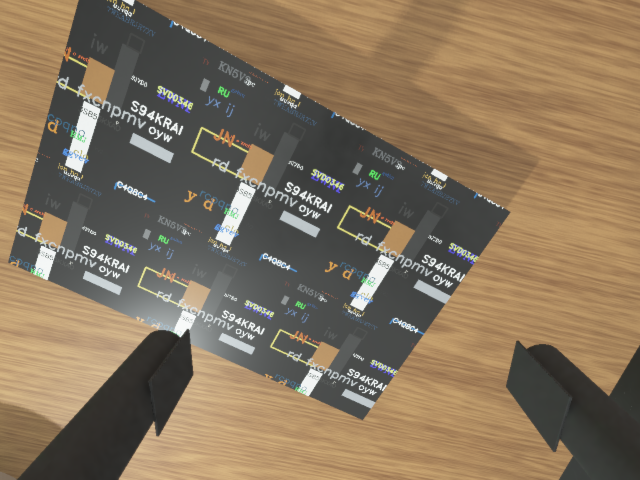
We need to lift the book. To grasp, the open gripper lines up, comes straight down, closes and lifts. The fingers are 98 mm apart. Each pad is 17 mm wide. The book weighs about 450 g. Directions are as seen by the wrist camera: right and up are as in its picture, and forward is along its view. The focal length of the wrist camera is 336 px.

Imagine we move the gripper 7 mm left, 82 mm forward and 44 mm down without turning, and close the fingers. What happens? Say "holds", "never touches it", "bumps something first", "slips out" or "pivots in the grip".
slips out

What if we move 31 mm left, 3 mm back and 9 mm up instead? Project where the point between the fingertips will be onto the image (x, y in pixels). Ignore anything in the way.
(248, 331)

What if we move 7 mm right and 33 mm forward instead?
(361, 329)

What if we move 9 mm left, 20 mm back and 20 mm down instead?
(319, 465)

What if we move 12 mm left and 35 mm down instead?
(310, 470)
